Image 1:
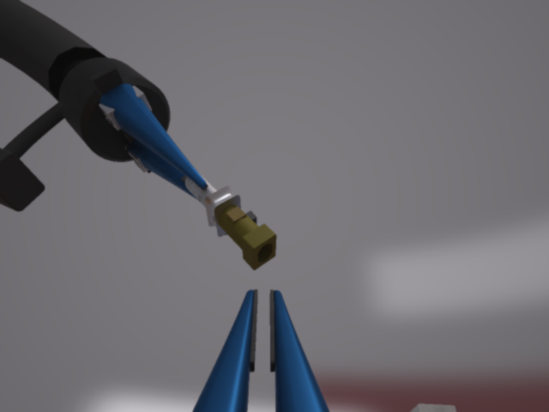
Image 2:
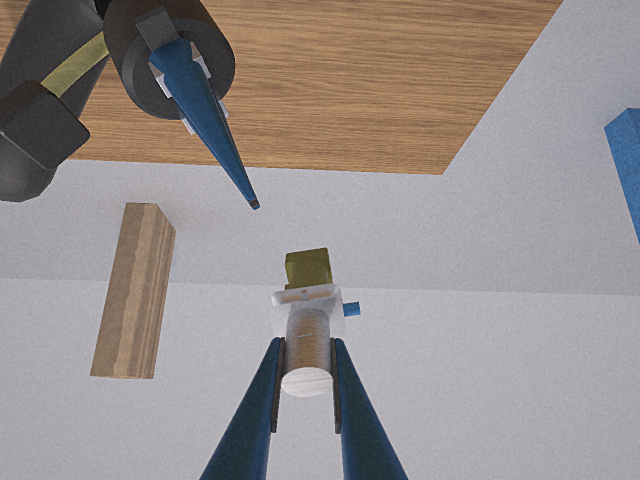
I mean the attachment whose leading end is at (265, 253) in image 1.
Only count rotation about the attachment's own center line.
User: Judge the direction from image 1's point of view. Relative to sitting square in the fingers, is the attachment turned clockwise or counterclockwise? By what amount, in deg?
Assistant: Clockwise, 11°
